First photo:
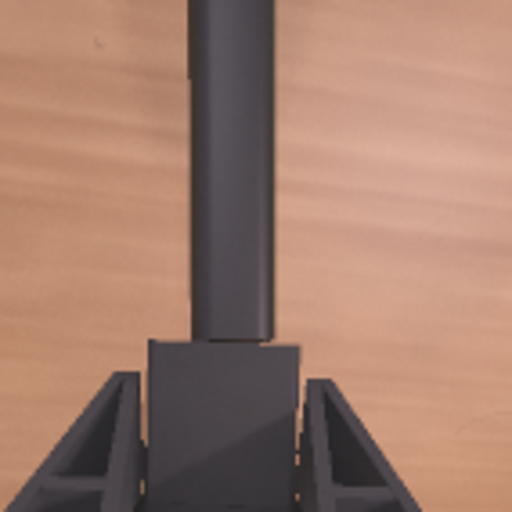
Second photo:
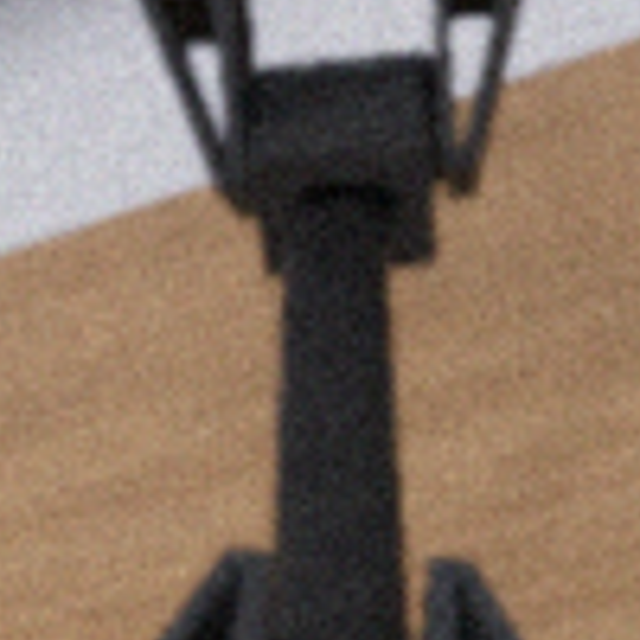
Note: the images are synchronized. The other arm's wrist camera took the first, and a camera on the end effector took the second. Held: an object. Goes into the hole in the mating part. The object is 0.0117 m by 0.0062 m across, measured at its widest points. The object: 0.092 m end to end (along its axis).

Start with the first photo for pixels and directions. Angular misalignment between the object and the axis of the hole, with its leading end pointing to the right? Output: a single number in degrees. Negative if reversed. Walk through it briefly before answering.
Leading end at (233, 340)
30 mm back along its center line: (232, 116)
If it were straight, that would be at (240, 114)
The difference has a component of 8.5 px to the left
At about 7.45 px/mm, that's 8.5 / 7.45 = 1.1 mm
Its back end leans asin(1.1 / 30) = 2° that way, so its leading end points to the right
Final answer: +2
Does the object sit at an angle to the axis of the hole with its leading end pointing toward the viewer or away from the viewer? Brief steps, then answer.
Leading end at (233, 340)
30 mm back along its center line: (232, 116)
If it were straight, that would be at (240, 114)
The difference has a component of 1.7 px away from the viewer
At about 2.01 px/mm, that's 1.7 / 2.01 = 0.8 mm
Its back end leans asin(0.8 / 30) = 2° that way, so its leading end points toward the viewer
Final answer: toward
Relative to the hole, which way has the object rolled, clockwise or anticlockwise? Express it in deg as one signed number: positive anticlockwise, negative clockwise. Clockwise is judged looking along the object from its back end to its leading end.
+5
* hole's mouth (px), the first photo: (224, 343)
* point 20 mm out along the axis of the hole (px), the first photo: (229, 192)
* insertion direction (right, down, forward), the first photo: [-0.03, 0.99, 0.10]
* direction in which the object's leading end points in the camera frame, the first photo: [0.00, 1.00, 0.07]
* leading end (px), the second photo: (334, 228)
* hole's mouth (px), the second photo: (344, 215)
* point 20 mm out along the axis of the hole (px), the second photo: (338, 306)
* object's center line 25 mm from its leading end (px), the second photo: (336, 351)
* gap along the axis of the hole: 0.4 mm
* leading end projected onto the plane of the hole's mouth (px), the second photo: (334, 226)
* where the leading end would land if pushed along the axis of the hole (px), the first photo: (233, 343)
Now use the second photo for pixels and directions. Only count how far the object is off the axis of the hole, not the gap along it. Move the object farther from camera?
No
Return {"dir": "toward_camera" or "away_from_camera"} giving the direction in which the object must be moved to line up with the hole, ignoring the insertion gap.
{"dir": "toward_camera"}
